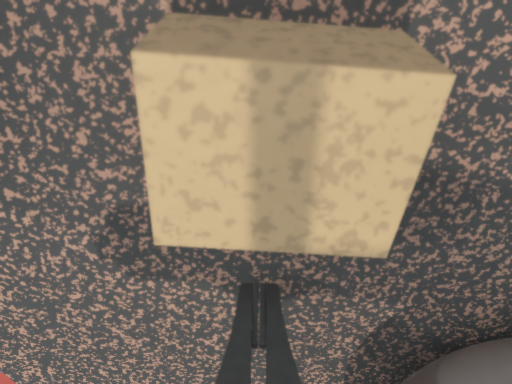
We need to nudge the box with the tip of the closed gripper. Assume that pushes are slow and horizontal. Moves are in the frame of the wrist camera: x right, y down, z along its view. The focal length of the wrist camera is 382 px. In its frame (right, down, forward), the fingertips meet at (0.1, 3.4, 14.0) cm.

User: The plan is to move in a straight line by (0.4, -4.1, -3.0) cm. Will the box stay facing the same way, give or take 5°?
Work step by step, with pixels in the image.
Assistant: The push goes from (259, 285) to (272, 167).
In the image, it goes mostly up.
The center of mass is at (278, 137). Projected to the push's height, it's at (277, 127).
The push's line passes through the center of mass.
Pushing up, through the center of mass, slides it with almost no turn.
Answer: Yes
